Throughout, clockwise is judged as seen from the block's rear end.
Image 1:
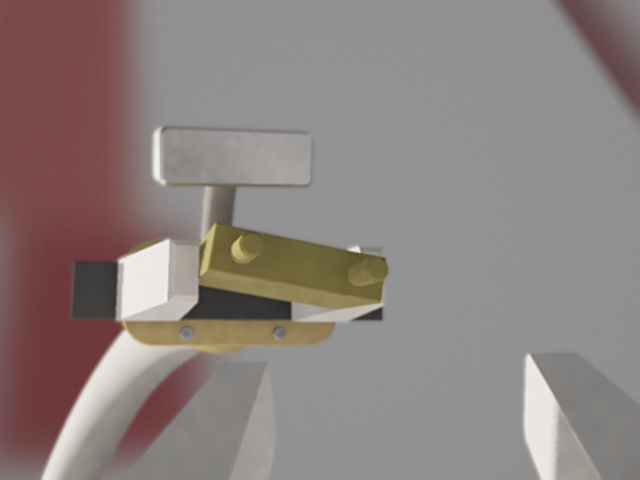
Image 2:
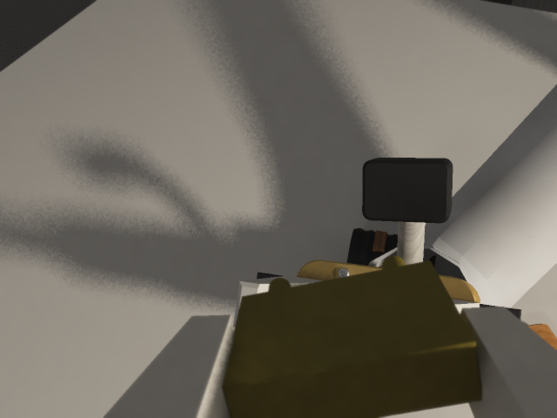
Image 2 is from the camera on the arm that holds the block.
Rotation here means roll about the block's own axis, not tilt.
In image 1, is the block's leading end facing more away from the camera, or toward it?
Toward
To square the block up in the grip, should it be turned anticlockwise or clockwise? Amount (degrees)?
9 degrees clockwise
